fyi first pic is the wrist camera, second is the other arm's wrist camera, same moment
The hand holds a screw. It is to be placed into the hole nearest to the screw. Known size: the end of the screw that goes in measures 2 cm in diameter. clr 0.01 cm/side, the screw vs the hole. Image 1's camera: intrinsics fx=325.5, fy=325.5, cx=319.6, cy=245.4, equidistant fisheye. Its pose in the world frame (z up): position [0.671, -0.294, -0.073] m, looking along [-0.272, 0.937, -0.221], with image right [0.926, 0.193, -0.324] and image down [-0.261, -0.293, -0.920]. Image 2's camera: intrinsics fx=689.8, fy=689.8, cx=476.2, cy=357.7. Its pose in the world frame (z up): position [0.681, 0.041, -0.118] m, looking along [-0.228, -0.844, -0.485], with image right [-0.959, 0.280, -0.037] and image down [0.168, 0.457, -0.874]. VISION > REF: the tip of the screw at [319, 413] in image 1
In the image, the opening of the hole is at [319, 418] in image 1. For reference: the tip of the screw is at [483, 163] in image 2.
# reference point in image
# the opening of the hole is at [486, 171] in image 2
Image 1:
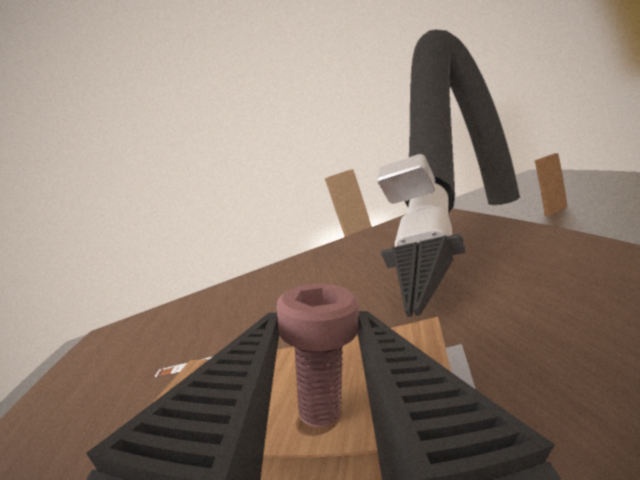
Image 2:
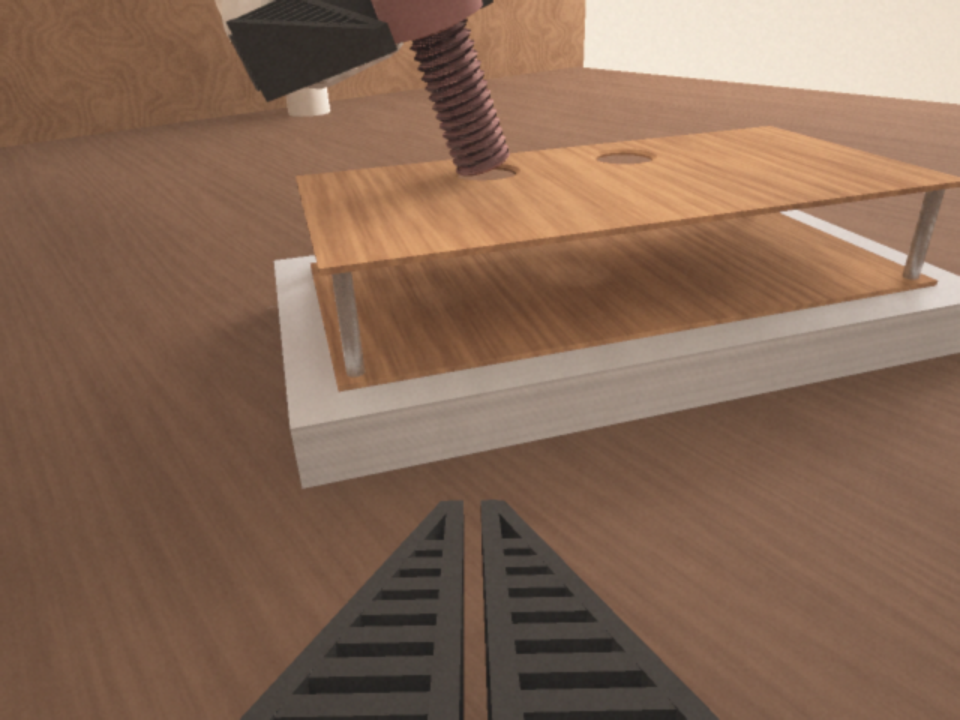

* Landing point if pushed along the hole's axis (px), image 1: [321, 417]
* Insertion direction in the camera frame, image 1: [0.32, 0.92, 0.22]
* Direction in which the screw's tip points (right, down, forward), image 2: [0.32, 0.76, 0.56]
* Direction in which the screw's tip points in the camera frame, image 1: [0.01, 0.96, 0.26]

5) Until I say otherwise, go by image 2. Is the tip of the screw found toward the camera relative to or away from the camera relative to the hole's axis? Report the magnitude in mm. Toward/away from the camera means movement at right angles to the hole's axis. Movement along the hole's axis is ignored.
1 mm toward
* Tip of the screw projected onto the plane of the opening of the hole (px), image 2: [483, 172]
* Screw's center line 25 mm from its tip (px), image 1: [319, 372]
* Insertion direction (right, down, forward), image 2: [0.04, 0.87, 0.49]

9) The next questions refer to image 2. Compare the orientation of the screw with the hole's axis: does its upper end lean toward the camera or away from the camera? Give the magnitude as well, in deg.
7 deg toward
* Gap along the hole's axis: 3 mm

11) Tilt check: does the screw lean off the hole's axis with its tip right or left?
Right

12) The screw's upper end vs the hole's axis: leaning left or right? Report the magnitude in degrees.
17 deg left

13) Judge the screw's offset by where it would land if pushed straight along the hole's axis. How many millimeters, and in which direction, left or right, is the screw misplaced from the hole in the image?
1 mm, left
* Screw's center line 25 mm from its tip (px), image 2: [458, 92]

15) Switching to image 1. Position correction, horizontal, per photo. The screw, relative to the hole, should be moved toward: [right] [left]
Left
